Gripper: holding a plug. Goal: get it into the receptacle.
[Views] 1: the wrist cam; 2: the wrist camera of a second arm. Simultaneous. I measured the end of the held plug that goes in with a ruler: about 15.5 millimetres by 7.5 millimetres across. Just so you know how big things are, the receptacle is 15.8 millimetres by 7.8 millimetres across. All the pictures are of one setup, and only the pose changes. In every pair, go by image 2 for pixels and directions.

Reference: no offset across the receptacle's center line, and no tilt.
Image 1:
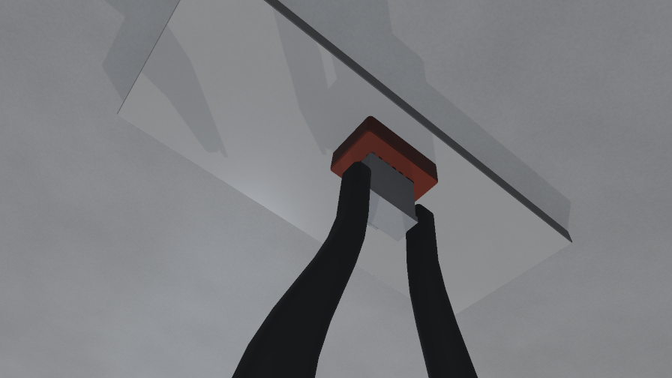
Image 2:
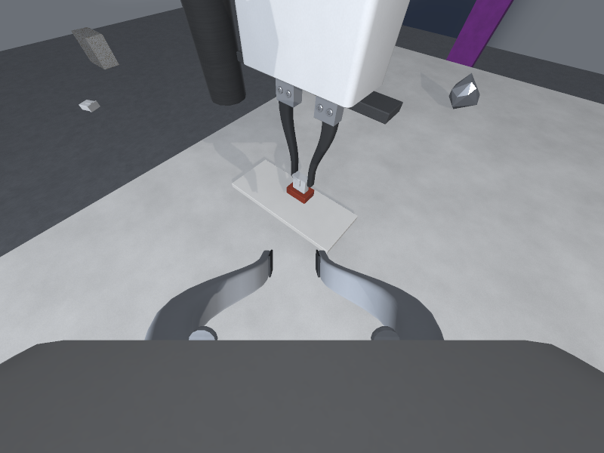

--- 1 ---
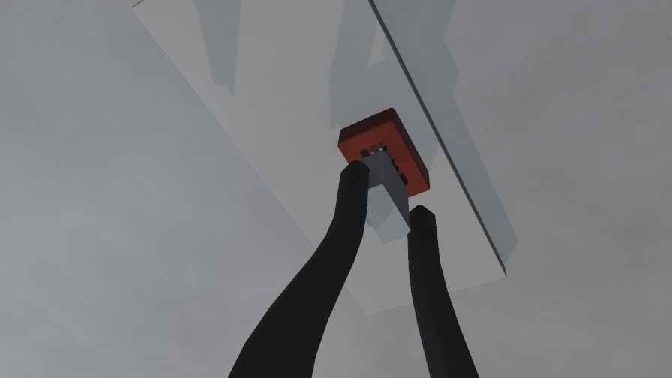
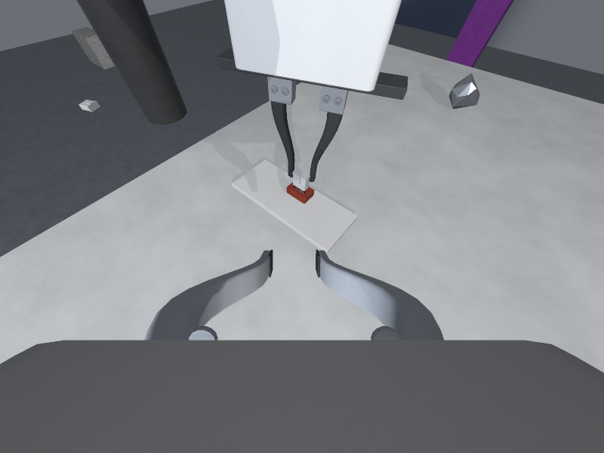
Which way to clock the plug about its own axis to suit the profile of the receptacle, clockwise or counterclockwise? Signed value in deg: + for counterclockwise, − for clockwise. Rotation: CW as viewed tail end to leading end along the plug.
0
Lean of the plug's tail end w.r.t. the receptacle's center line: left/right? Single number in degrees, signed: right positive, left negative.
0
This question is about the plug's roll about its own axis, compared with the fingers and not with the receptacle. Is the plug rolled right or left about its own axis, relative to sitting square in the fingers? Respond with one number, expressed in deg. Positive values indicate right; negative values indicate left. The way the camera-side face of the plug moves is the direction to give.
-23
